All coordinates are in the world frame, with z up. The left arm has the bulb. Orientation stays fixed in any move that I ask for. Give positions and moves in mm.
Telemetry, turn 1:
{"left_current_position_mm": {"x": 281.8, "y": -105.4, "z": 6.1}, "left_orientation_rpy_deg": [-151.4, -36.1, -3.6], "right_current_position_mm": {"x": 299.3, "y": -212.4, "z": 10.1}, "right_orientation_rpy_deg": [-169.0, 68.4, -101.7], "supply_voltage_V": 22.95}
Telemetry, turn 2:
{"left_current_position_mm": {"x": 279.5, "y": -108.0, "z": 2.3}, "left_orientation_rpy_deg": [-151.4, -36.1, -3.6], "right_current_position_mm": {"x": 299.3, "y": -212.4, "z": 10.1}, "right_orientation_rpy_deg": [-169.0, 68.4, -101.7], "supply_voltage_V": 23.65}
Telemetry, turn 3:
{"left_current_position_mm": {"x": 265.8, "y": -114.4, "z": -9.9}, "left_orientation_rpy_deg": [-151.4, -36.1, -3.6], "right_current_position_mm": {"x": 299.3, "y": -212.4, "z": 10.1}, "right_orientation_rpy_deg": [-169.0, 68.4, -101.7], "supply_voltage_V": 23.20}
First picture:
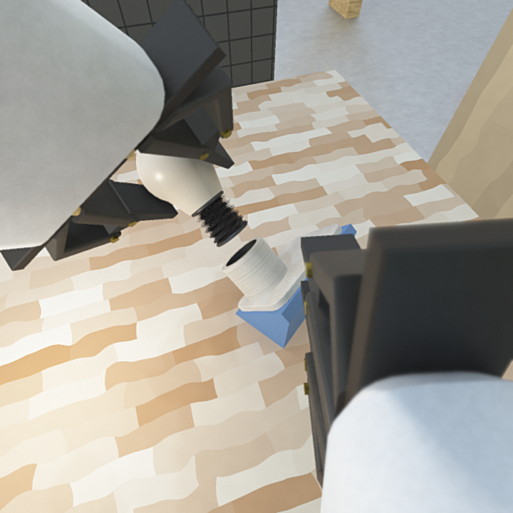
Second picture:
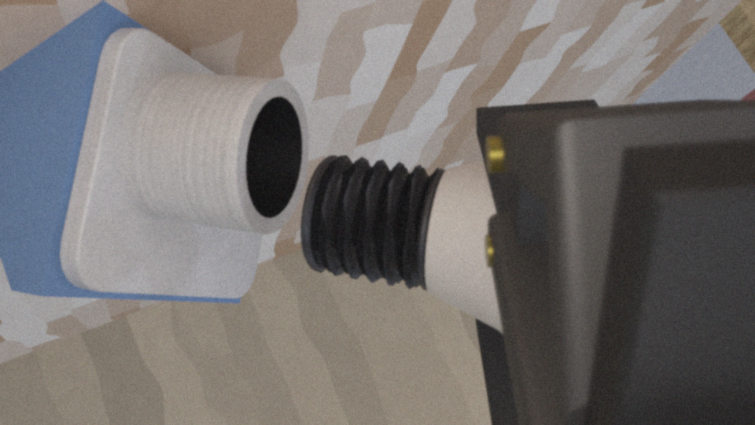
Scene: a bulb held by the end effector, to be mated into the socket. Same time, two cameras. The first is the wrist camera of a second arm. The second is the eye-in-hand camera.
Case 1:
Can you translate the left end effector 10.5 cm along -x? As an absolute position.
{"x": 160.8, "y": -114.4, "z": -9.9}
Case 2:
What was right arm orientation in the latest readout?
[-169.0, 68.4, -101.7]
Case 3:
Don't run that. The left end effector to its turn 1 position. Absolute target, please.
{"x": 281.8, "y": -105.4, "z": 6.1}
